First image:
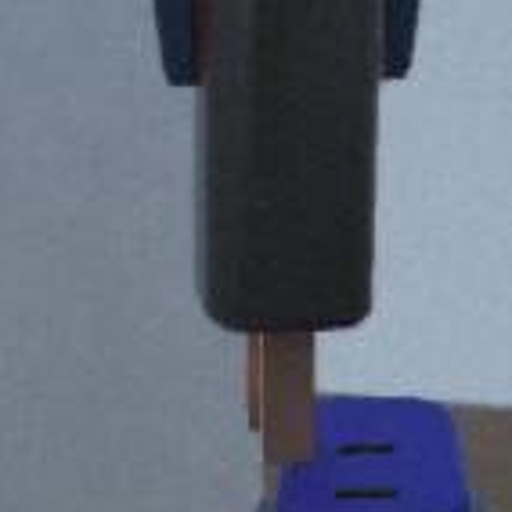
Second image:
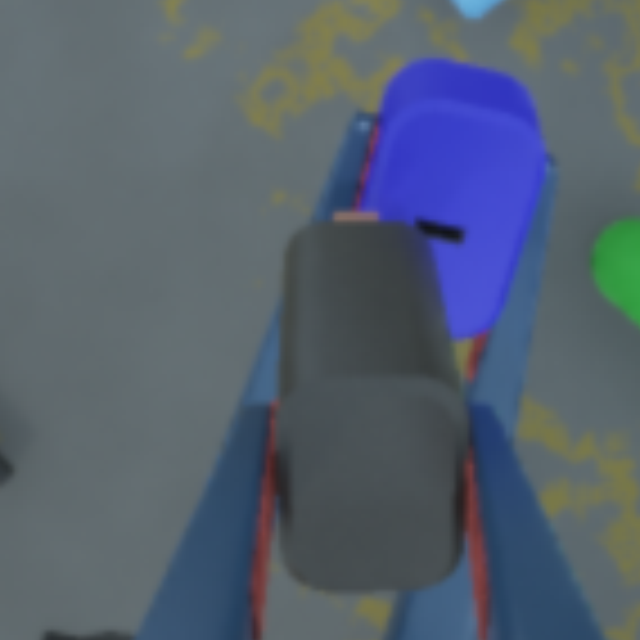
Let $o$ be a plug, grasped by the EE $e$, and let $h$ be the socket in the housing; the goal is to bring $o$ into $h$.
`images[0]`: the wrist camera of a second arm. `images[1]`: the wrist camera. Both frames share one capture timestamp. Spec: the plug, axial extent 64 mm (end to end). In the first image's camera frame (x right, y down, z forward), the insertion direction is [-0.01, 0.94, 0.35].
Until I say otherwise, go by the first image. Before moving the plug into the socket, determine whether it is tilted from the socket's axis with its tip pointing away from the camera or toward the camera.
Toward
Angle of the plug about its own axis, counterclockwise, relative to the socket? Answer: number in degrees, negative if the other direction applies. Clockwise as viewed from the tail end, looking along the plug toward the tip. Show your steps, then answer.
Across its tip, its midline runs from (254, 446) to (303, 443)
Matched to the socket, that would run from (254, 444) to (304, 445)
So it's rolled about 13° counterclockwise
Answer: 13
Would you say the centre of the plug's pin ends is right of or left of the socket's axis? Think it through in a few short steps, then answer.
Tip at (279, 445), socket at (366, 469)
Gap along the axis ≈ 3.2 mm
Pushed straight in, it lands at (280, 467)
Its miss has a component of 85.8 px left
Scale that way ≈ 7.91 px/mm
Offset = 85.8 / 7.91 = 10.8 mm
Answer: Left
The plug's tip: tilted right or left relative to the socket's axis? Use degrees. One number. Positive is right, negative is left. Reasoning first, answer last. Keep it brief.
Tip at (279, 445)
50 mm back along its center line: (283, 39)
If it were straight, that would be at (265, 40)
The difference has a component of 16.6 px right
At about 8.68 px/mm, that's 16.6 / 8.68 = 1.9 mm
Its tail end leans asin(1.9 / 50) = 2° that way, so its tip points left
Answer: -2
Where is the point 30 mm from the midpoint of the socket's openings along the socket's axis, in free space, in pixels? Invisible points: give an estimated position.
(362, 237)
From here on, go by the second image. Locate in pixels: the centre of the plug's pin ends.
(355, 258)
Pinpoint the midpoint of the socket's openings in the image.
(428, 270)
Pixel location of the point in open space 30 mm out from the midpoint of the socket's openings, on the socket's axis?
(432, 376)
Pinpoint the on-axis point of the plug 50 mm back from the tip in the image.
(367, 428)
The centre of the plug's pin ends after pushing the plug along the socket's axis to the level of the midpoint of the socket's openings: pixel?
(356, 249)
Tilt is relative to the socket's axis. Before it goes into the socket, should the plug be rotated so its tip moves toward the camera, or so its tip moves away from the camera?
It should be rotated so its tip moves toward the camera.
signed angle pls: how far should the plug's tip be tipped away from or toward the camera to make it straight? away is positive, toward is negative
-4°
